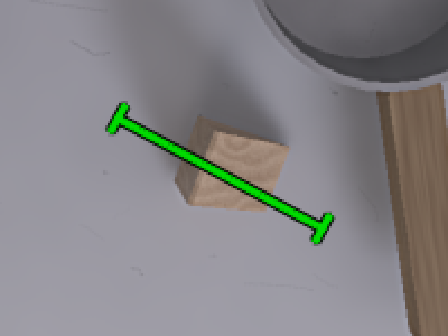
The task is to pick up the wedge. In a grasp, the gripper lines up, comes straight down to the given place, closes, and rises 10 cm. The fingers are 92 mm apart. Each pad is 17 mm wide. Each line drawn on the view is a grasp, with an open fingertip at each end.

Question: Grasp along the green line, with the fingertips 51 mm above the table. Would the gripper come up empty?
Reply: Yes
